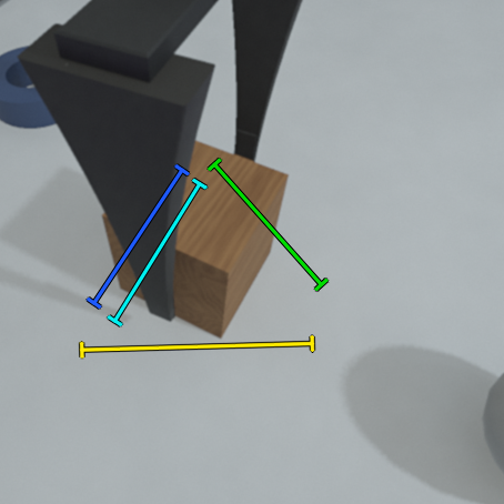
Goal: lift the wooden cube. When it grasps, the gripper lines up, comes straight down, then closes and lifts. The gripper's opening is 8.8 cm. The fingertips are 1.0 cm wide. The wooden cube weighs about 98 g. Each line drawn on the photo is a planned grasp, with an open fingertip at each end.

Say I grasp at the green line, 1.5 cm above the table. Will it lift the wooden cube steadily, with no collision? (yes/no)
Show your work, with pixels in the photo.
Open fingertips: [214, 164] and [321, 284]
Way in: clear.
The fingers overlap it by 4.0 cm from their tips.
They meet a corner or a slope.
That's too steep for friction to hold.
Answer: no
